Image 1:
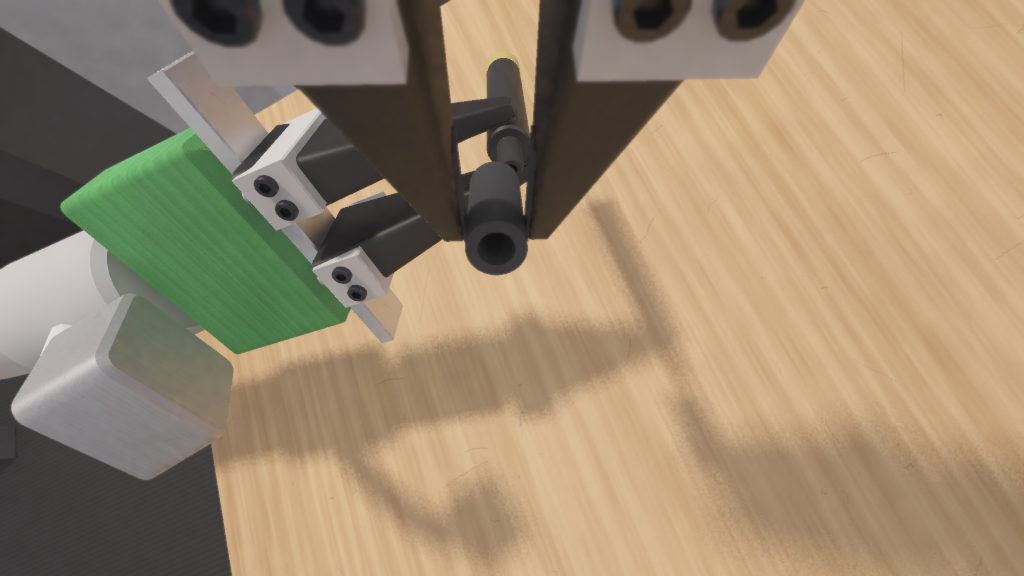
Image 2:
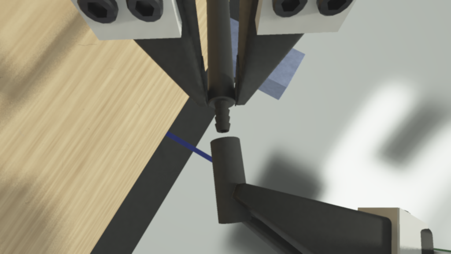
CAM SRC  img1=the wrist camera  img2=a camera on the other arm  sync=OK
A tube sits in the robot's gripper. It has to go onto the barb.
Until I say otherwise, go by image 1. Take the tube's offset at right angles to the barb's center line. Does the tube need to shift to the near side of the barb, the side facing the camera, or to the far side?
near
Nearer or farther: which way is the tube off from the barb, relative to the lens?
Farther
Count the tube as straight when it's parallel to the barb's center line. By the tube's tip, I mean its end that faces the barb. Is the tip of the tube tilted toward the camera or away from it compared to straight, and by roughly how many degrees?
Away from the camera, 5°
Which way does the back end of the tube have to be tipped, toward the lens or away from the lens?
Away from the lens
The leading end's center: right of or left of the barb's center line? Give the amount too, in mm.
4.2 mm left
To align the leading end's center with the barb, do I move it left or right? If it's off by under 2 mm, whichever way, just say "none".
right
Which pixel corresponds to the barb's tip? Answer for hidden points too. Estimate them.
(510, 170)
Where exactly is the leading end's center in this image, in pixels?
(494, 185)
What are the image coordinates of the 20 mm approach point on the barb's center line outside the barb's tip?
(514, 211)
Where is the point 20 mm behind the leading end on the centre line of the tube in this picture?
(495, 222)
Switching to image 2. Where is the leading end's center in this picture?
(224, 140)
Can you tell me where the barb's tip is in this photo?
(222, 131)
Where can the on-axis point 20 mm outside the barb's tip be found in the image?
(224, 176)
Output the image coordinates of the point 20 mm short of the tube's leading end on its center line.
(231, 190)
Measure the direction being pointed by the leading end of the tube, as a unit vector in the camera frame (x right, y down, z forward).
[-0.12, -0.95, 0.29]
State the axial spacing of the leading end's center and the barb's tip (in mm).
5.6
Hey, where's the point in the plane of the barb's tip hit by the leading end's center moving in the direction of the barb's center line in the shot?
(224, 127)
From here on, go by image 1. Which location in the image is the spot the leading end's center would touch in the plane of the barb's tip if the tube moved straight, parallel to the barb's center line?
(494, 174)
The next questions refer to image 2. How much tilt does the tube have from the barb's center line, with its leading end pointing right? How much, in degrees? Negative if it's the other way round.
-5
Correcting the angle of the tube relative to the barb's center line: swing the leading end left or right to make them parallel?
right
